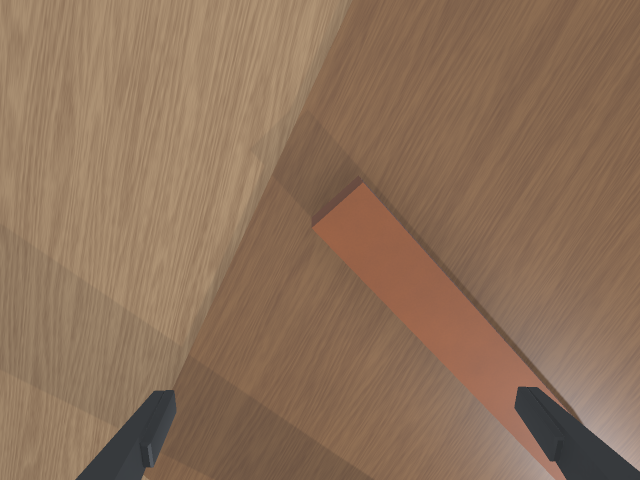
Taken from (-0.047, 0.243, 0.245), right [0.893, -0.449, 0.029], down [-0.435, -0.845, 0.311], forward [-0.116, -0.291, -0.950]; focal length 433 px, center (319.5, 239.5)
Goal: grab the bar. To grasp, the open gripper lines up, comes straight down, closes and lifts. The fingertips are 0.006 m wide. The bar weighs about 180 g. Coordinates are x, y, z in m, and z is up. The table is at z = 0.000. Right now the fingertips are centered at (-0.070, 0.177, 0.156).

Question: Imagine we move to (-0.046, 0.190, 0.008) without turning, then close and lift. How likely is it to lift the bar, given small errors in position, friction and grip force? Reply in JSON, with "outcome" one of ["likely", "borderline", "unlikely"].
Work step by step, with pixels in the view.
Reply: Open fingertips: (276, 187) and (425, 187)
Their height above the table: 0.008 m
Way in: clear.
The fingers overlap it by 0.013 m from their tips.
They meet a corner or a slope.
That's too steep for friction to hold.
Answer: {"outcome": "unlikely"}

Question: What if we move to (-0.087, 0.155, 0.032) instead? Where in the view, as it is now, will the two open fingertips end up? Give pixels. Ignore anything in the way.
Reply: (237, 288) and (392, 288)

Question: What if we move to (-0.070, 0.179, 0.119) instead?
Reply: (205, 318) and (461, 317)
